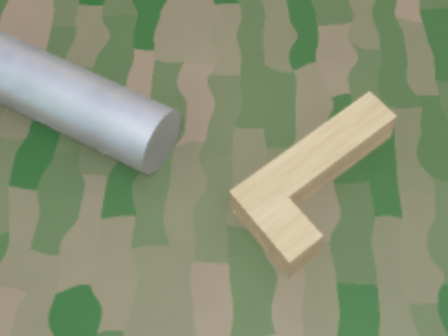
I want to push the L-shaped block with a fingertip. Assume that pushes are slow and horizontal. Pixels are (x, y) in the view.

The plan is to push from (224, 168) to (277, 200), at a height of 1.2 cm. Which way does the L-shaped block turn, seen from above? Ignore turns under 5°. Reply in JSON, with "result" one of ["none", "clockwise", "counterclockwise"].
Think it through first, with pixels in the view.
In the view, it goes mostly right.
The center of mass is at (309, 177).
The push's line passes below the center of mass.
Pushing right, below the center of mass, turns it counterclockwise.
Answer: {"result": "counterclockwise"}
